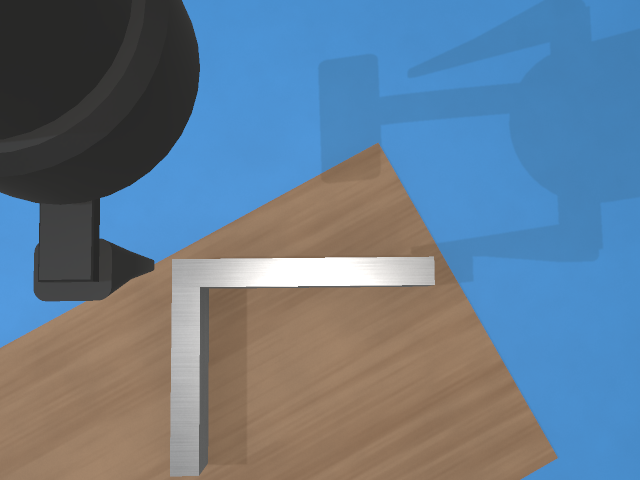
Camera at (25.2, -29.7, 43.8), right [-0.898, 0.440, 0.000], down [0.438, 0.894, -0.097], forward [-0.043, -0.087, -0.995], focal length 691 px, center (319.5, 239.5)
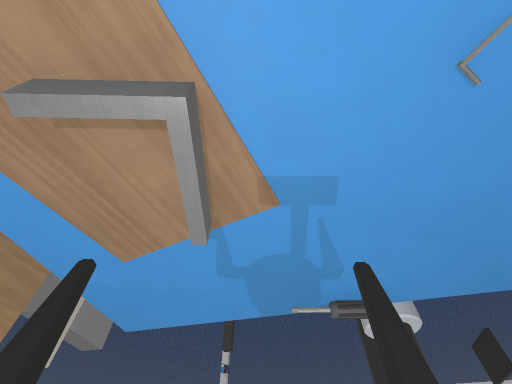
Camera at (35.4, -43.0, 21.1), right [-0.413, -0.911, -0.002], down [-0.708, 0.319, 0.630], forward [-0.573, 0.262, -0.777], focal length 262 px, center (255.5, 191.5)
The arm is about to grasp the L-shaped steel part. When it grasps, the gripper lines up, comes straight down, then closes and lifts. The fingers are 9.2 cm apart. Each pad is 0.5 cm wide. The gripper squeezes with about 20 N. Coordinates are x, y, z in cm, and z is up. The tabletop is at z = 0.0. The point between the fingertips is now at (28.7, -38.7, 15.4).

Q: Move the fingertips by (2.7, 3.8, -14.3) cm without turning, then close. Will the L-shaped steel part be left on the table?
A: Yes

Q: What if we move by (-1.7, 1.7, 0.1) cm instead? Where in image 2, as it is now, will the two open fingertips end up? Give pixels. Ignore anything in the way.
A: (93, 299) and (320, 301)

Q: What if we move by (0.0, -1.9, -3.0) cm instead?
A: (163, 192) and (379, 194)

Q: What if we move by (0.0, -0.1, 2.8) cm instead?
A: (48, 348) and (386, 351)

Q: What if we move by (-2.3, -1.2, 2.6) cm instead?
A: (138, 363) and (428, 366)

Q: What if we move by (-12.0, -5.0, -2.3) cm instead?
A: (315, 317) and (459, 318)

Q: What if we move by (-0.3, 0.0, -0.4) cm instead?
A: (105, 257) and (352, 260)

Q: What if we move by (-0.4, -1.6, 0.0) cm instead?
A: (137, 257) and (400, 260)
